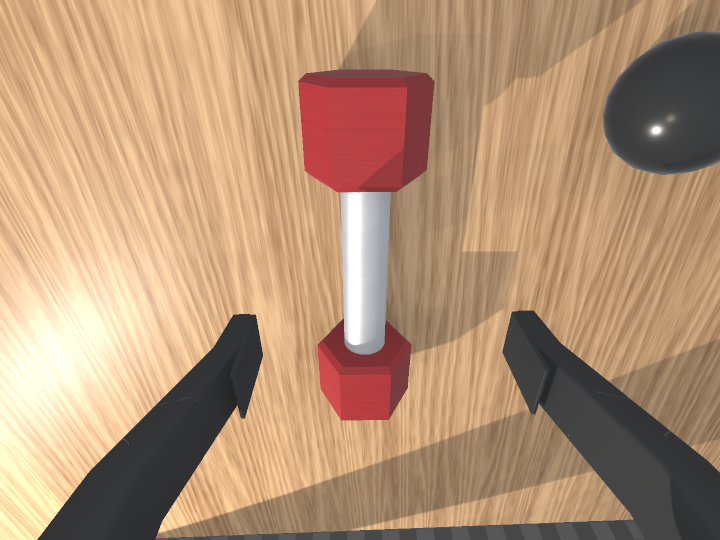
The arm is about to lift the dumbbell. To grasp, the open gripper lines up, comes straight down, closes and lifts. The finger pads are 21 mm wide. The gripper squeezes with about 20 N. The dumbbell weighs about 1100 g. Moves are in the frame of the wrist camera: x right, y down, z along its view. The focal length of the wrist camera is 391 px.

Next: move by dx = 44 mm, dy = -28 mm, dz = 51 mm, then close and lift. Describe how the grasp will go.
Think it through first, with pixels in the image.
Open fingertips: (366, 267) and (553, 265)
Their height above the table: 24 mm
Way in: a finger hits the dumbbell at (365, 261).
Answer: A finger hits the dumbbell on the way in.
